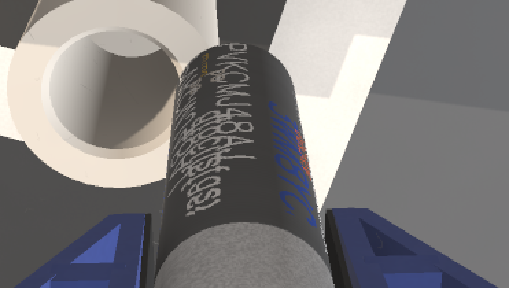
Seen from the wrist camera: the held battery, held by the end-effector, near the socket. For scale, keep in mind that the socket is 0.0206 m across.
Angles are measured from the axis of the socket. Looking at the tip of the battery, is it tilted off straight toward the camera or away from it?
Away

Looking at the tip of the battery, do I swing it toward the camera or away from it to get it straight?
Toward

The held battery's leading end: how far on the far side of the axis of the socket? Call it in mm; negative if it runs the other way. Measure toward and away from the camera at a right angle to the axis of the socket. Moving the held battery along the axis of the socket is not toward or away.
-1

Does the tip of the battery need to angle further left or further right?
Further left

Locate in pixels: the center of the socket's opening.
(114, 94)

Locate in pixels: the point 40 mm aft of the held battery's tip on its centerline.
(242, 261)

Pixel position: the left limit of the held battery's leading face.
(175, 94)

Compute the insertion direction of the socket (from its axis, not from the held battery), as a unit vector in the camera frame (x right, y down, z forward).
[-0.01, -0.31, 0.95]

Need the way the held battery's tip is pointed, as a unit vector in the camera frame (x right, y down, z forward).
[0.02, -0.28, 0.96]

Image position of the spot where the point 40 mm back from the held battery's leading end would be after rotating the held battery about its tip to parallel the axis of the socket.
(252, 271)

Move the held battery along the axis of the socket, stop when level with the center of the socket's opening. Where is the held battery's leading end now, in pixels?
(234, 93)
